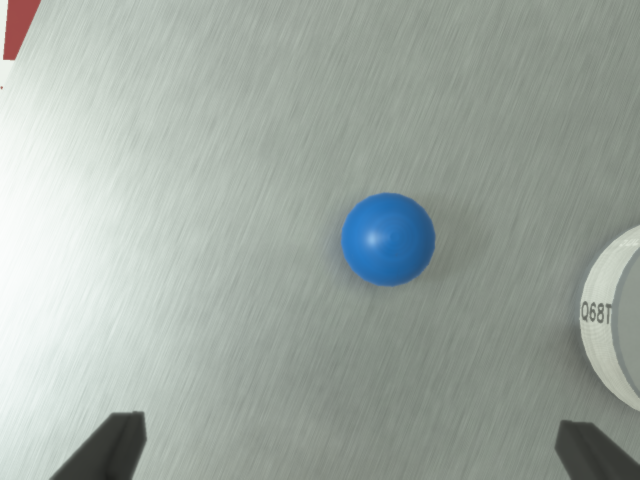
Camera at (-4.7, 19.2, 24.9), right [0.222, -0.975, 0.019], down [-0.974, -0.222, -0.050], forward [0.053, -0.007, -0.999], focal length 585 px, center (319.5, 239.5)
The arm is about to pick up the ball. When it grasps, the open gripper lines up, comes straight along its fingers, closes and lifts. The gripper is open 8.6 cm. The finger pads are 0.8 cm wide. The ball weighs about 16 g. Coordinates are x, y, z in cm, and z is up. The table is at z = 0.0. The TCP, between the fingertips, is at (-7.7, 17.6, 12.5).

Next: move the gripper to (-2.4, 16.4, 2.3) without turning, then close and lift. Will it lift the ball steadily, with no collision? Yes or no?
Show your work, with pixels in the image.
Open fingertips: (283, 225) and (504, 230)
Their height above the table: 2.3 cm
Way in: clear.
The fingers overlap it by 1.6 cm from their tips.
Width at the pads: 3.5 cm
Once gripped, the pads press on it about 10° from head-on.
Weight: about 16 g
Center of mass: (387, 239)
The pads can hold that.
Answer: Yes

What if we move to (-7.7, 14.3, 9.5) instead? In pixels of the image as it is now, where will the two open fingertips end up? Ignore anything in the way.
(301, 422) and (630, 429)

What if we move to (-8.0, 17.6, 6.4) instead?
(198, 382) and (473, 387)
